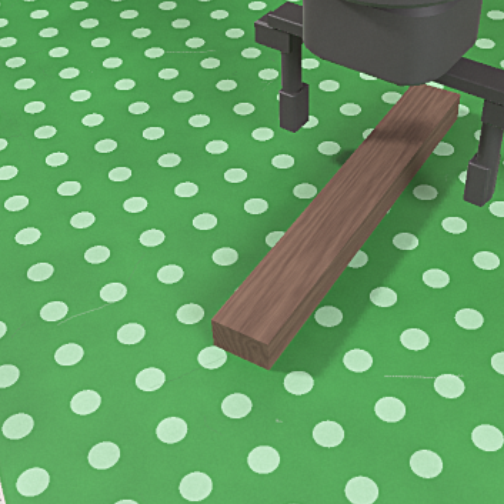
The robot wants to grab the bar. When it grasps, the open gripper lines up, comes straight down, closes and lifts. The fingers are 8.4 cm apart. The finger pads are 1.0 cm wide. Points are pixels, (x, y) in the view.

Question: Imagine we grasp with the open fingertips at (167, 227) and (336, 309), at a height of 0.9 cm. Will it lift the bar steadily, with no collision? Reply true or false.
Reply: true
